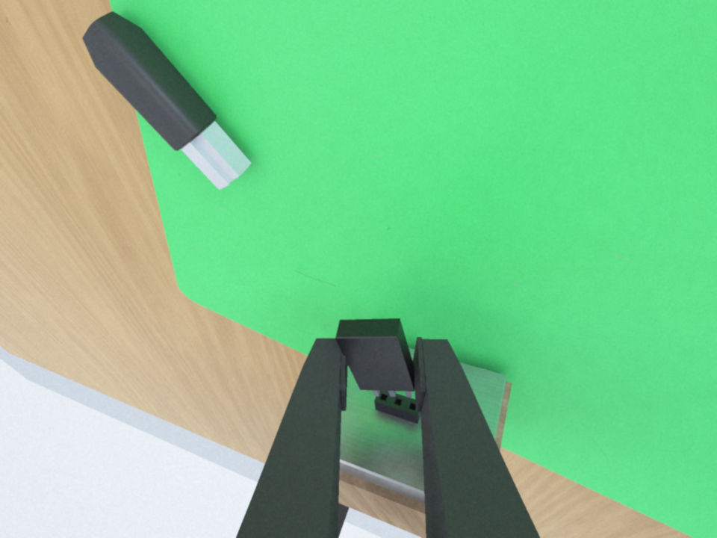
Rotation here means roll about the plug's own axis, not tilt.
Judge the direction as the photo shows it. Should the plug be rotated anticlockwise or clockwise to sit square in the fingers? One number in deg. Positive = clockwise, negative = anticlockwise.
-9
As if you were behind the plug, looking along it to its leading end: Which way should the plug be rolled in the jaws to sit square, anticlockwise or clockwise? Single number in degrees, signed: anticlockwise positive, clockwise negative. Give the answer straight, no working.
+9
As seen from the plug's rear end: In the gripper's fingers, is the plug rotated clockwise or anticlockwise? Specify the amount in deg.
clockwise, 9 deg
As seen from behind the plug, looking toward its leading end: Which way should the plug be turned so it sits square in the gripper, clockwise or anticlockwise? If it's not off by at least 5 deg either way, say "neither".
anticlockwise
